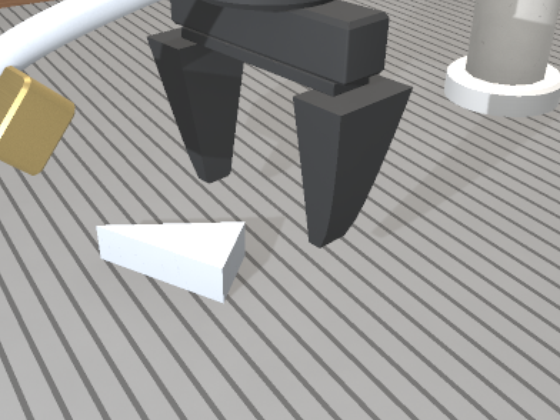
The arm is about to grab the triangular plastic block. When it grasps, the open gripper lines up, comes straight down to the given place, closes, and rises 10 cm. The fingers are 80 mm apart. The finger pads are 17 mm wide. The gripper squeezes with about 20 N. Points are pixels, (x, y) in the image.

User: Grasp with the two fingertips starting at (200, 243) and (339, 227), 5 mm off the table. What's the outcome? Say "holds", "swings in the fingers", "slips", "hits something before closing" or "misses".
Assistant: hits something before closing
